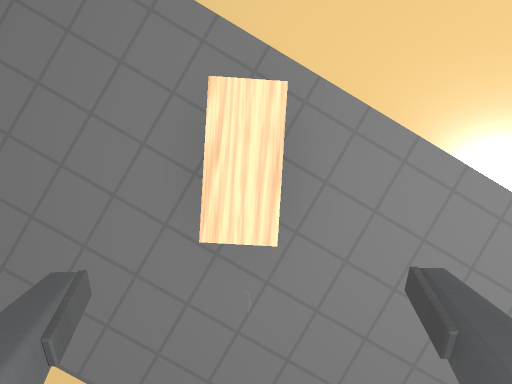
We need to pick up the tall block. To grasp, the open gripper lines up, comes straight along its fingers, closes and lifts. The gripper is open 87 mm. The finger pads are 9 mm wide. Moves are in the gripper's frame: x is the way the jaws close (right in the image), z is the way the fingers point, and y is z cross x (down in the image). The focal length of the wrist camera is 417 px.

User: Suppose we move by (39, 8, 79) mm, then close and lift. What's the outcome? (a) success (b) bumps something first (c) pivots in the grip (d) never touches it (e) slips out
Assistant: b

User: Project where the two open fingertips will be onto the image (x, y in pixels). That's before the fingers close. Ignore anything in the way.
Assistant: (236, 181) and (426, 180)

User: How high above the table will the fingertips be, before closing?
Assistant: 53 mm

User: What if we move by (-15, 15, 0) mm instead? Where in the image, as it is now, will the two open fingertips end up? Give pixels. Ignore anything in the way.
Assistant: (44, 324) and (345, 319)

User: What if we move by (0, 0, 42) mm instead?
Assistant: (127, 207) and (366, 205)

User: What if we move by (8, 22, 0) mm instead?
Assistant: (129, 340) and (419, 335)

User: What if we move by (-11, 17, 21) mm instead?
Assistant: (85, 282) and (344, 279)
